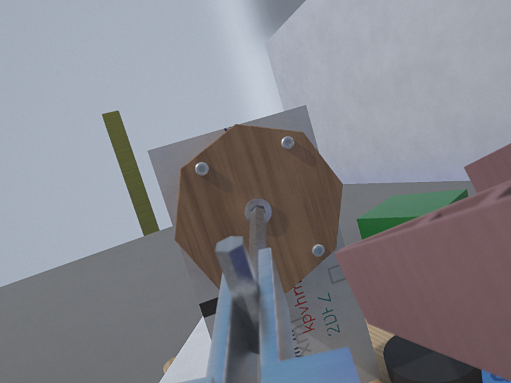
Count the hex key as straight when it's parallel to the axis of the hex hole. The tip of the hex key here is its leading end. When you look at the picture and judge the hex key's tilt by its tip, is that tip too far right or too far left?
The tip is too far right.

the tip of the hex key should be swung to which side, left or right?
left

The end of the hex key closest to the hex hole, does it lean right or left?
It leans right.

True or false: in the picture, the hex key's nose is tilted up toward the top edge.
True

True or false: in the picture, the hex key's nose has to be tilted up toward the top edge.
False

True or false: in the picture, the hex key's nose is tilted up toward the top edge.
True

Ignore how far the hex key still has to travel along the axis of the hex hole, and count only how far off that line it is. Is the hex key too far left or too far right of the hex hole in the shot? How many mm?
Left, 1 mm
